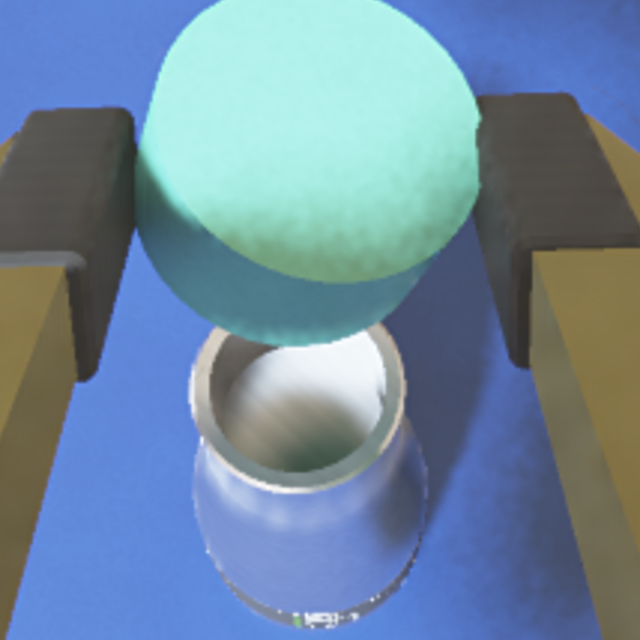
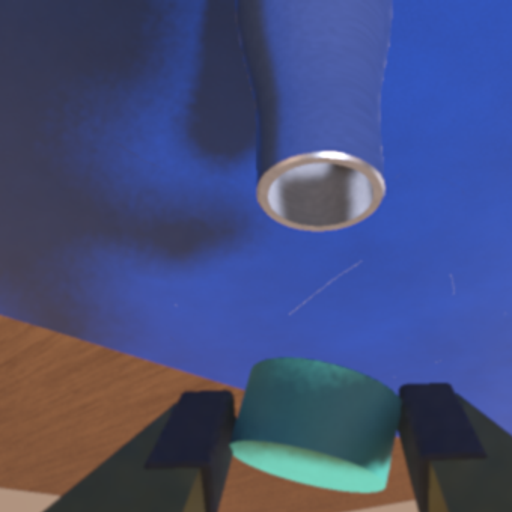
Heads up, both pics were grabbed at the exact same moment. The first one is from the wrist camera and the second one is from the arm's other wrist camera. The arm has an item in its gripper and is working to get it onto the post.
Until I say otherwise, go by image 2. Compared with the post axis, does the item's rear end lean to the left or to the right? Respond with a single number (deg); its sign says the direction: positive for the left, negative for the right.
15
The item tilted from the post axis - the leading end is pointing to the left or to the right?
right
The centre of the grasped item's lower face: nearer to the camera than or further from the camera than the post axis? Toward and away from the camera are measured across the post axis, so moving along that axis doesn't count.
further
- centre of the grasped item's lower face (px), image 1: [283, 202]
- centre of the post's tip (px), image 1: [296, 384]
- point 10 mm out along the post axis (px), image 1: [292, 351]
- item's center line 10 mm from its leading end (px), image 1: [312, 146]
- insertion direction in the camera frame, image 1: [0.04, 0.47, 0.88]
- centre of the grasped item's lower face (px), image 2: [326, 389]
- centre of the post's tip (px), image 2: [320, 197]
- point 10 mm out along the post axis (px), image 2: [322, 248]
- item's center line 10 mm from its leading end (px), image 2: [311, 447]
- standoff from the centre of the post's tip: 33.2 mm
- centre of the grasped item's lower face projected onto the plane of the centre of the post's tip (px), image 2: [319, 213]
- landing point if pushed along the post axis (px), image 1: [299, 340]
